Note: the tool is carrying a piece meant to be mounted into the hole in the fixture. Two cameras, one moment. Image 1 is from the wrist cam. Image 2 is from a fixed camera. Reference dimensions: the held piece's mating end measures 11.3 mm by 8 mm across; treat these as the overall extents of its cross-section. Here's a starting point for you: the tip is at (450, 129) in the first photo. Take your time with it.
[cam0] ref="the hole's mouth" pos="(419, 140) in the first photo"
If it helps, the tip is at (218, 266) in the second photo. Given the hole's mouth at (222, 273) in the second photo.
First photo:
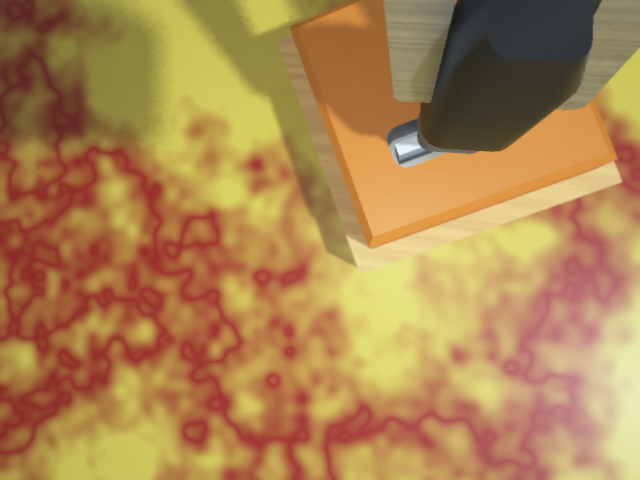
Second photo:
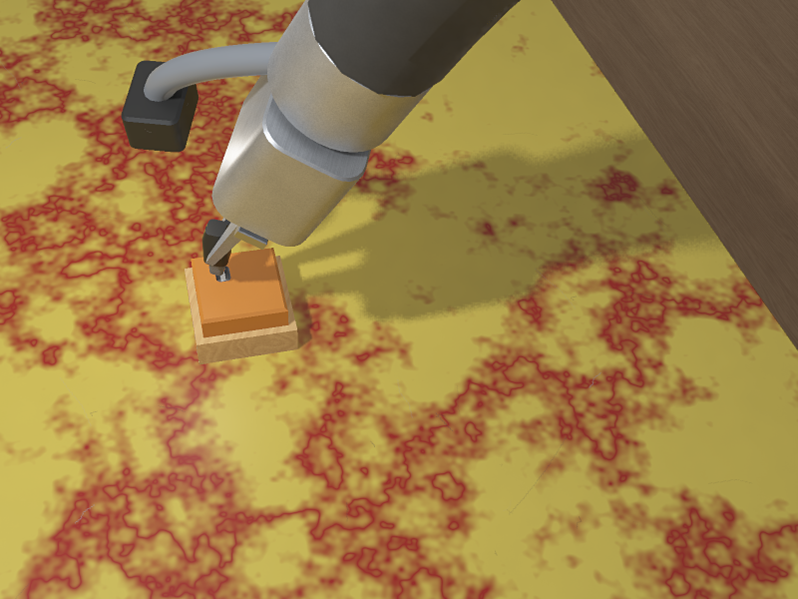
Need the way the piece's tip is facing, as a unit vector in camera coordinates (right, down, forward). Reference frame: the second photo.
[-0.11, 0.52, 0.85]
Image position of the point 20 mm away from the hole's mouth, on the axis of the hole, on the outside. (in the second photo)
(220, 249)
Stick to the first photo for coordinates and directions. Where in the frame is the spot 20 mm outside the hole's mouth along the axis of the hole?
(424, 111)
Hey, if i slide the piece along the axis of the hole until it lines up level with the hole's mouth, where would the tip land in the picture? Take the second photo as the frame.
(219, 280)
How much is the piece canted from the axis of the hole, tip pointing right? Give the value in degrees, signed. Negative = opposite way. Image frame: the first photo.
-8.1
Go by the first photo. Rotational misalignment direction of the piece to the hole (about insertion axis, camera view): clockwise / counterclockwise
clockwise
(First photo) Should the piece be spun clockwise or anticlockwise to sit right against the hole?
anticlockwise
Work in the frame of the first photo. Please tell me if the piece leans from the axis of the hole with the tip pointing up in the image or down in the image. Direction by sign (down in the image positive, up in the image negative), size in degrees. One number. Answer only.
3.9
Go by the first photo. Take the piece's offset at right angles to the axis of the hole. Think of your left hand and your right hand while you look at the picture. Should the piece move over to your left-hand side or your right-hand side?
It should move over to the left-hand side.
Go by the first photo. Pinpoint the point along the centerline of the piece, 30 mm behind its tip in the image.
(513, 48)
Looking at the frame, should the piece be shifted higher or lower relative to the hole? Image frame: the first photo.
Higher
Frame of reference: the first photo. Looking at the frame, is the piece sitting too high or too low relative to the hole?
Too low
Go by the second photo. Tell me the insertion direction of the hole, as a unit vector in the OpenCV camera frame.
[-0.06, 0.64, 0.76]
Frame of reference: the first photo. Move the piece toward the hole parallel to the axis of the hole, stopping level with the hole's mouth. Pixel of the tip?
(445, 143)
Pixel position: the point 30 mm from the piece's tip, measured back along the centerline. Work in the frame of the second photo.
(216, 236)
